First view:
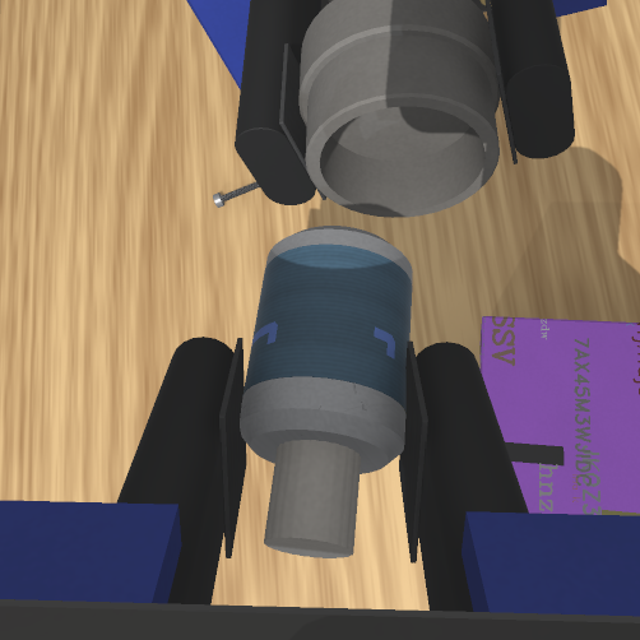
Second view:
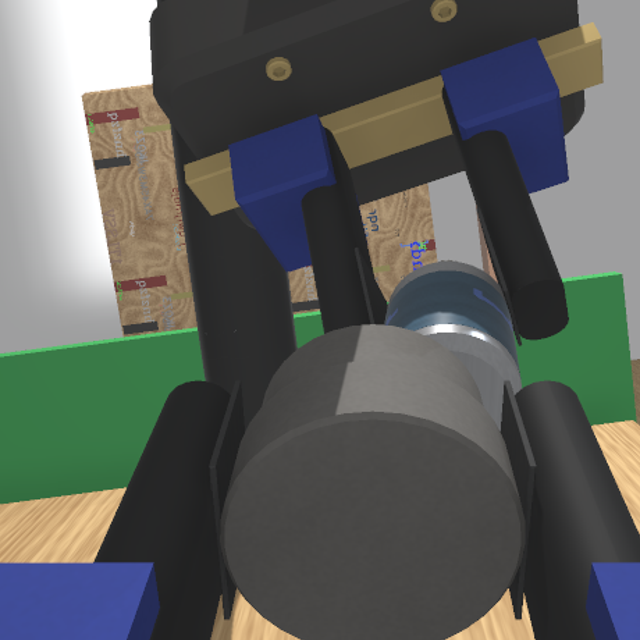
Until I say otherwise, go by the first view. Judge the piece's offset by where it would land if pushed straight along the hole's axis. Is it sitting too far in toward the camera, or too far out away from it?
Too far out away from it

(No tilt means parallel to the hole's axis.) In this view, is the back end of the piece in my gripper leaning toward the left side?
Yes

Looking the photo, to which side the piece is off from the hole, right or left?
Left

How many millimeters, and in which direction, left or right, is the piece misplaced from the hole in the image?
9.8 mm, left
